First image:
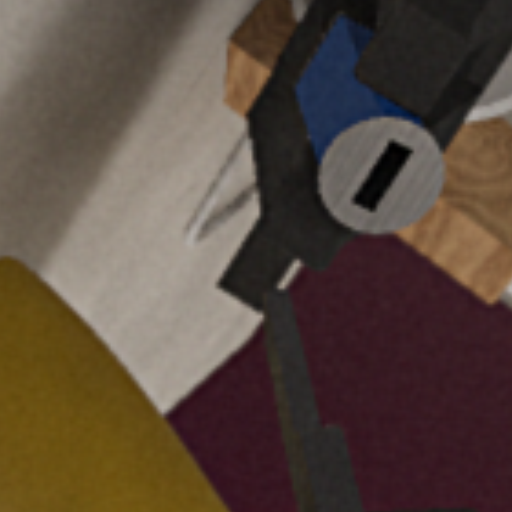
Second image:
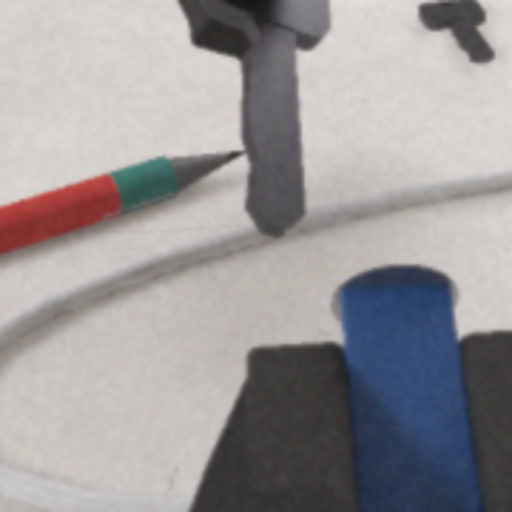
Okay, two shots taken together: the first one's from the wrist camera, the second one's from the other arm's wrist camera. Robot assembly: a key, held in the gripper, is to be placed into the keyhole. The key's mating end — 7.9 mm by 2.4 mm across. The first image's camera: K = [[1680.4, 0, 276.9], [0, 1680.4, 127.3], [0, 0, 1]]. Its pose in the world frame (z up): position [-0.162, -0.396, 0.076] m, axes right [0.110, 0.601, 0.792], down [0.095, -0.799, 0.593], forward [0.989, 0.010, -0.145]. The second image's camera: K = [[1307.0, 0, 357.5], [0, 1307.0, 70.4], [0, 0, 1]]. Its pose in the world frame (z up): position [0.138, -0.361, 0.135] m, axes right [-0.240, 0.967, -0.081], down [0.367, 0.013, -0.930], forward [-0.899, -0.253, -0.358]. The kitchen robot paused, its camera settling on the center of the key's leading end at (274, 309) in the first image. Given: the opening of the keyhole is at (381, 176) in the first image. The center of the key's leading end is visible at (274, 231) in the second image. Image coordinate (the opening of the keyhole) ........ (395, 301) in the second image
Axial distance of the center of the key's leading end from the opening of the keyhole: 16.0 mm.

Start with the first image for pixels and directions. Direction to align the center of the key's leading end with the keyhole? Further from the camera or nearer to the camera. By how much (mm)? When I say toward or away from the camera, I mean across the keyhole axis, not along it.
Nearer, 2.9 mm

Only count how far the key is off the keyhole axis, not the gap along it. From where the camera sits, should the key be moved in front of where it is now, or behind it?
in front

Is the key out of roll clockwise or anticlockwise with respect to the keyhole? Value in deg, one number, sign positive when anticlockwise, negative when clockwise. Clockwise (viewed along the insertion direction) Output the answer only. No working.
+32

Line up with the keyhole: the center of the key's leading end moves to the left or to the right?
Right

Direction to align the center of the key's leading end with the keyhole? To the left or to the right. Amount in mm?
Right, 14.8 mm
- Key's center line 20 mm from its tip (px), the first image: (297, 418)
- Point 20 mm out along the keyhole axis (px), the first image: (415, 260)
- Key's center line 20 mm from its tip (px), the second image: (269, 104)
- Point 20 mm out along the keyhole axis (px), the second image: (378, 155)
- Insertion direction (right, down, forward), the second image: [0.08, 0.73, -0.67]
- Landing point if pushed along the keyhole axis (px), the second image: (279, 349)
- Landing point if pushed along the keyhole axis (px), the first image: (258, 238)

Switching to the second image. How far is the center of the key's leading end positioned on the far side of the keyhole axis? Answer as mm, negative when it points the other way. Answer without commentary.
+7.8

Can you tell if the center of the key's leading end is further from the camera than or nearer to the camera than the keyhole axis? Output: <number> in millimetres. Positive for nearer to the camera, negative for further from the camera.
-7.8
